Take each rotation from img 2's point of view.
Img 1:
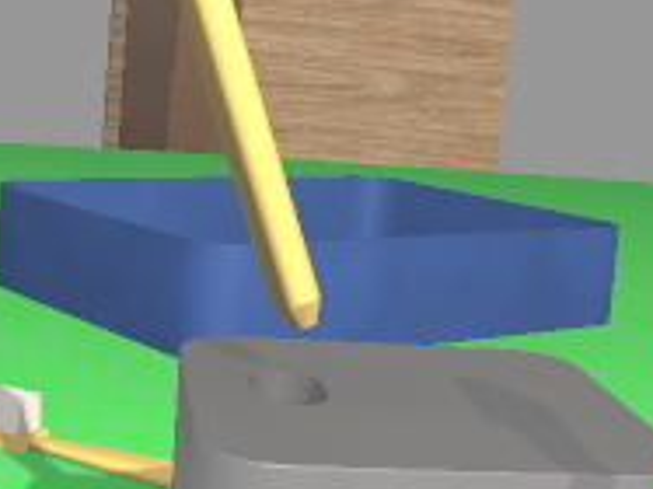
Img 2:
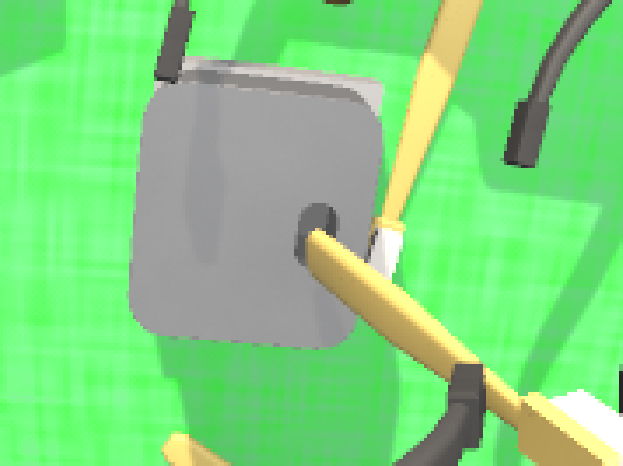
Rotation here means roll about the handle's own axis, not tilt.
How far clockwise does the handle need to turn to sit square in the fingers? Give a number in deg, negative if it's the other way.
-4
